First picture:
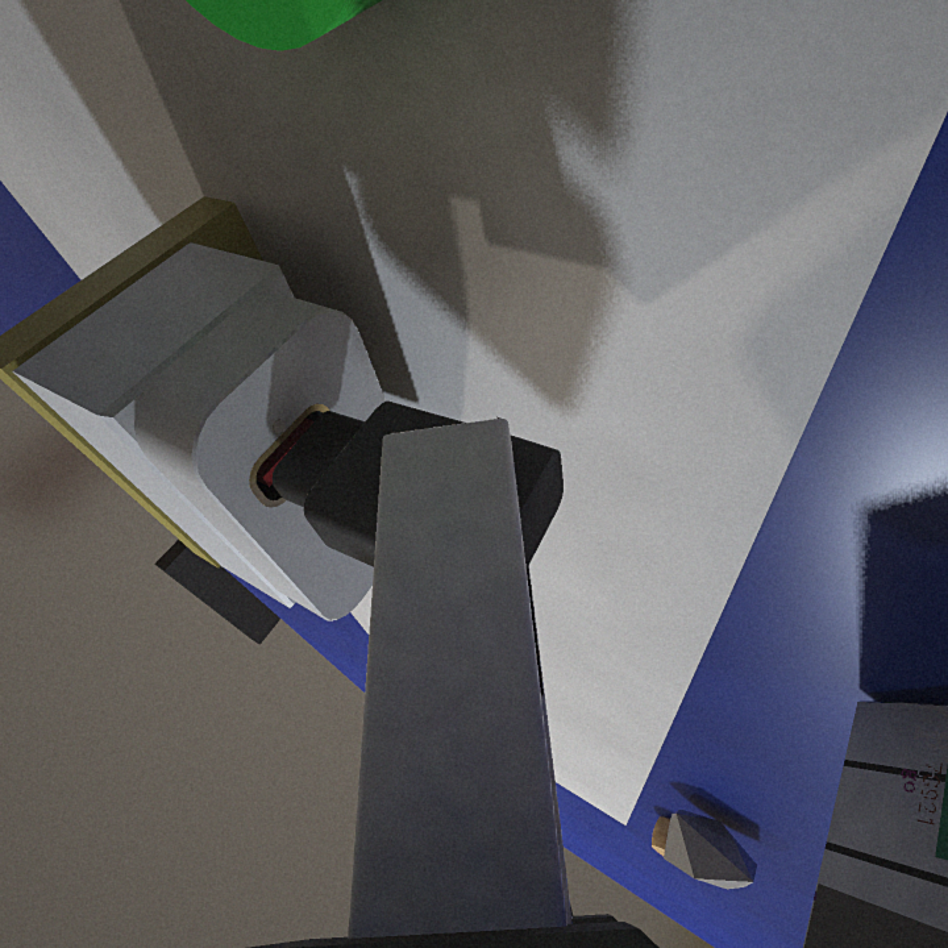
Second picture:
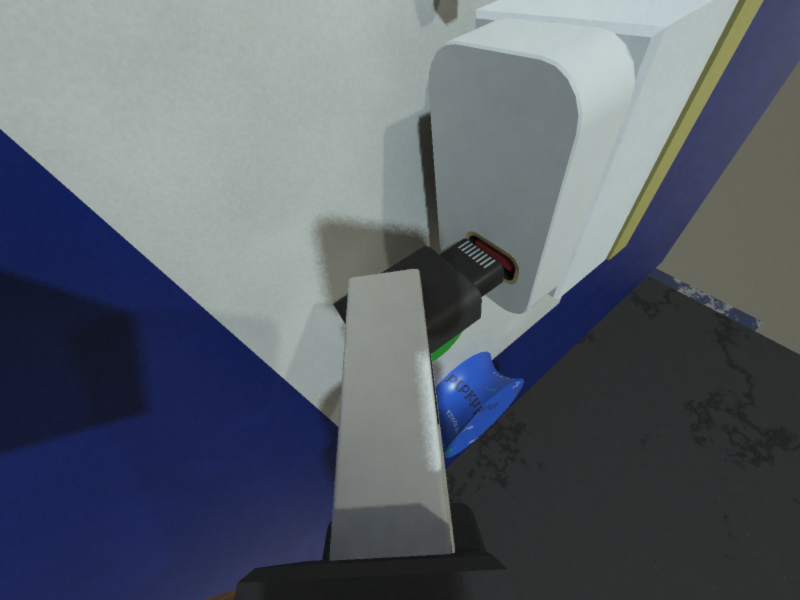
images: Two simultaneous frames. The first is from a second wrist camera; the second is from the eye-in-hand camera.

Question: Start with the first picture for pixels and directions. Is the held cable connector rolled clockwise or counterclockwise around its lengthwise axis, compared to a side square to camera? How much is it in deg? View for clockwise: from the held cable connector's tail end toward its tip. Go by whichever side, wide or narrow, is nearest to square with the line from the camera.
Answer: Clockwise, 27°
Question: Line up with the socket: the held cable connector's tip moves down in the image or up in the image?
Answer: Down
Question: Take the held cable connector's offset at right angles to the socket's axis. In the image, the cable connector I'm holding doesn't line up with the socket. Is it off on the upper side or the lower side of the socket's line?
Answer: upper
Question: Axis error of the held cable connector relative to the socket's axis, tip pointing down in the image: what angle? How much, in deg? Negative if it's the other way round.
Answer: 3
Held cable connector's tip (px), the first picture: (308, 454)
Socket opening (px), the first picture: (296, 455)
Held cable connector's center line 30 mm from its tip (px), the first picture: (474, 513)
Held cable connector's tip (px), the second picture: (482, 260)
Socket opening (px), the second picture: (490, 257)
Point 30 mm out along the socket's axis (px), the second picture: (398, 323)
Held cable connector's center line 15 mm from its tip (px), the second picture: (436, 290)
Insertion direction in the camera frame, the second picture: [0.79, -0.55, 0.27]
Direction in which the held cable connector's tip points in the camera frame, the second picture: [0.81, -0.54, 0.21]
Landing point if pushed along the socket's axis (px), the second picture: (487, 256)
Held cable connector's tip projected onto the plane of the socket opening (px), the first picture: (299, 450)
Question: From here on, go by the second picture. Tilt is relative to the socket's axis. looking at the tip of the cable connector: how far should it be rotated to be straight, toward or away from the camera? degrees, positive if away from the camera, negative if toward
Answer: +3°
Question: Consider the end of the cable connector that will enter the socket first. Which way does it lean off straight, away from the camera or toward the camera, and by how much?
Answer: Toward the camera, 3°
